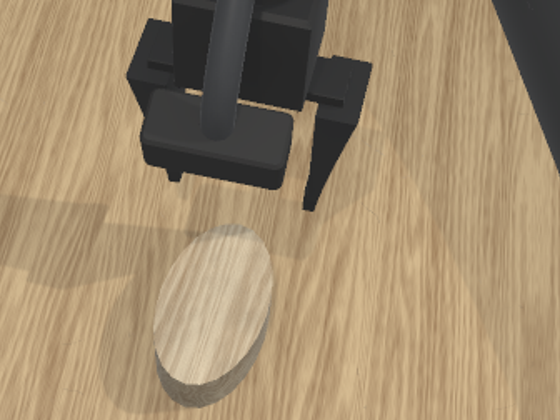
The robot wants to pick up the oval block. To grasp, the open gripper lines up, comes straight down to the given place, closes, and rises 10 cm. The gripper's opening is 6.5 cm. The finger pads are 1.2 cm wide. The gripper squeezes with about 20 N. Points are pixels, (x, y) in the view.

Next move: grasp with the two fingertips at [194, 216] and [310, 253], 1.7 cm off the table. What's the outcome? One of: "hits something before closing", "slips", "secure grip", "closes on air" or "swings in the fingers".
slips
